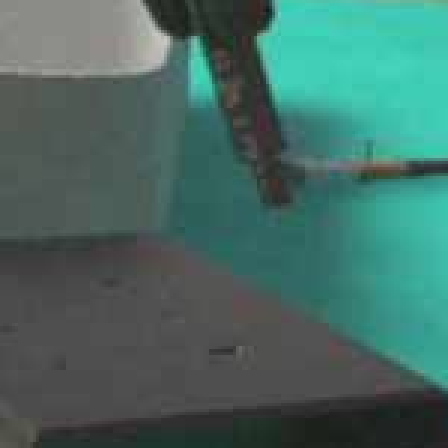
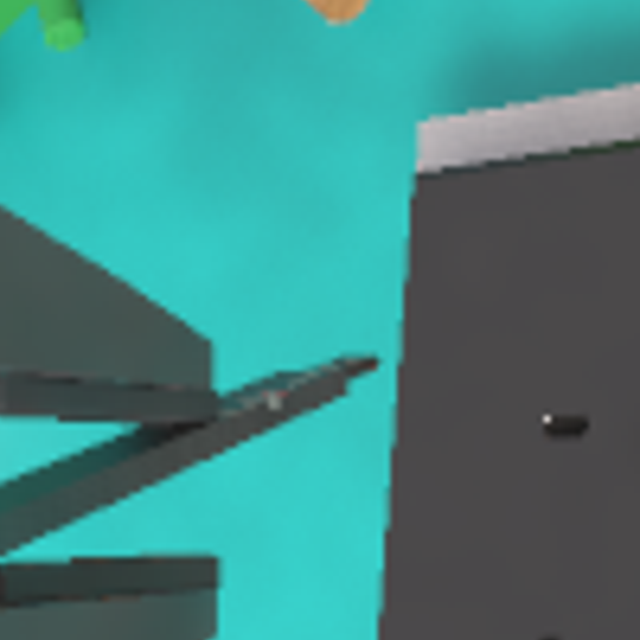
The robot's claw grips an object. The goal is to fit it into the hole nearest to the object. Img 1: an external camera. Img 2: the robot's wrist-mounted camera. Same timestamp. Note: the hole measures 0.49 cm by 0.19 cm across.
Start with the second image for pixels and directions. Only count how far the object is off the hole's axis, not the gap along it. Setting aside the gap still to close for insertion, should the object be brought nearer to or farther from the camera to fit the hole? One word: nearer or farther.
nearer
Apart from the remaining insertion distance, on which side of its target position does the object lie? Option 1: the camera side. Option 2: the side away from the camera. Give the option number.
2
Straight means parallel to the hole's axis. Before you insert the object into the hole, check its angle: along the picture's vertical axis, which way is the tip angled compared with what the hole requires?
Up
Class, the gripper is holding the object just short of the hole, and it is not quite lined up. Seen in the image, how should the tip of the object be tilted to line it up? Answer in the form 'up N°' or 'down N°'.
down 19°
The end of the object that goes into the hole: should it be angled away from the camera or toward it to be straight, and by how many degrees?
Toward the camera, 17°
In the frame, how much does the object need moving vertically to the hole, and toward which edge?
1 mm, toward the bottom edge
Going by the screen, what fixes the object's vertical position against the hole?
Bring it lower
